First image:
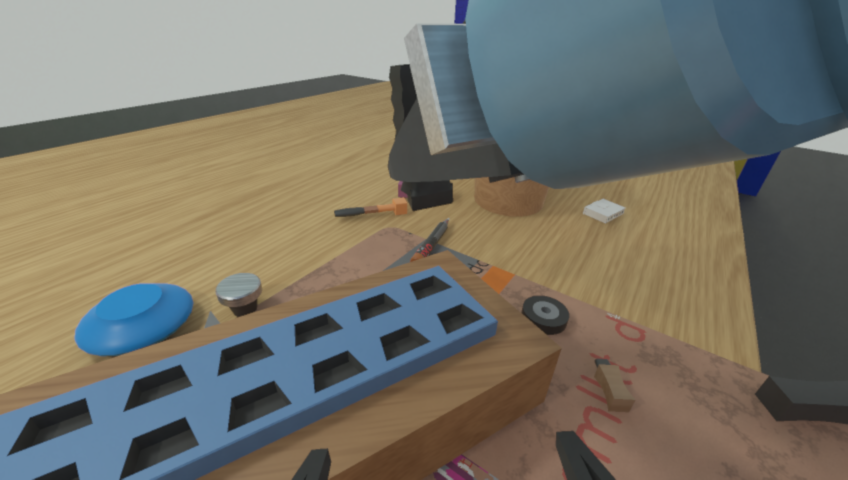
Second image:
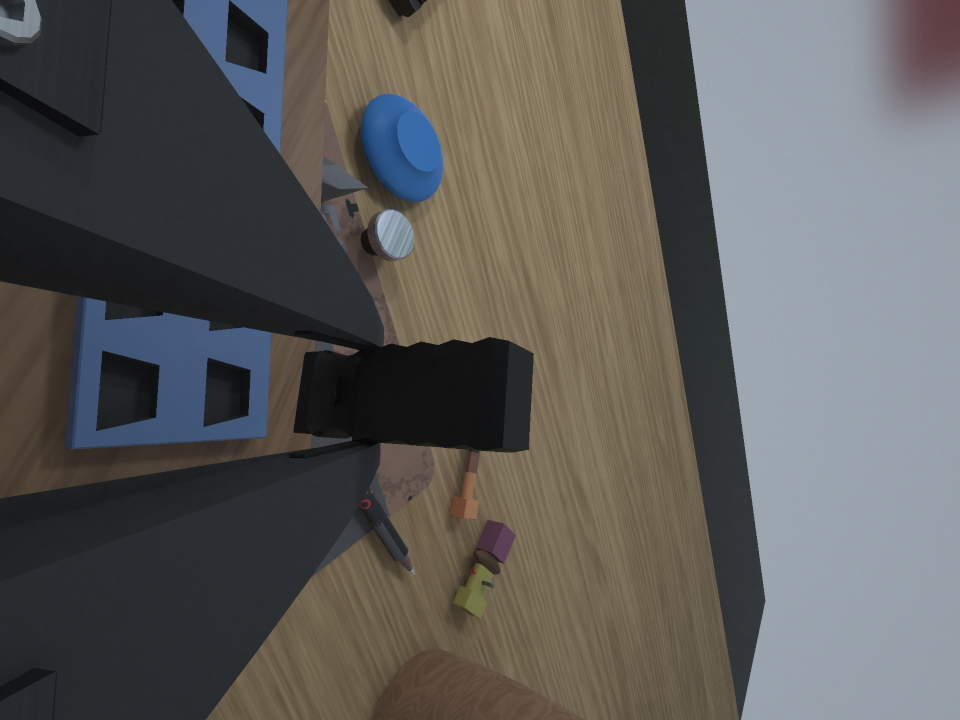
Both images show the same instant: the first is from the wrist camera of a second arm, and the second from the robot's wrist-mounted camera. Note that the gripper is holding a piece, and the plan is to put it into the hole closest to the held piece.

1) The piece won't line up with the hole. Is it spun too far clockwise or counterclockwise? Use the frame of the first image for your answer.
It's spun 7° too far clockwise.
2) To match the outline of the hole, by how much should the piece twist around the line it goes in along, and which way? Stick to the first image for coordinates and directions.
Anticlockwise, 7°.
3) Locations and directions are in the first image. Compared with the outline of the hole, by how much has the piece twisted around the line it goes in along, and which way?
Clockwise, 7°.
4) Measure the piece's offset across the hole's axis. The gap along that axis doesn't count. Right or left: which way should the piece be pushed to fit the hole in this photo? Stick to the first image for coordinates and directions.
It should be pushed to the right.
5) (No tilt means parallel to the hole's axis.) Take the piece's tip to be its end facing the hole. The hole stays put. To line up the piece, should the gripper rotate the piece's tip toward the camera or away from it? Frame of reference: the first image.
Rotate the tip 8° away from the camera.
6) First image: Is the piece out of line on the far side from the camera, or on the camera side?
On the far side from the camera, 5.1 mm.
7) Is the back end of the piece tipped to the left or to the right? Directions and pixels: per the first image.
left
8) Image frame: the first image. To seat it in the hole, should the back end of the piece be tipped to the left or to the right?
right
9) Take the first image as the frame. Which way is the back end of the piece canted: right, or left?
It's canted left.
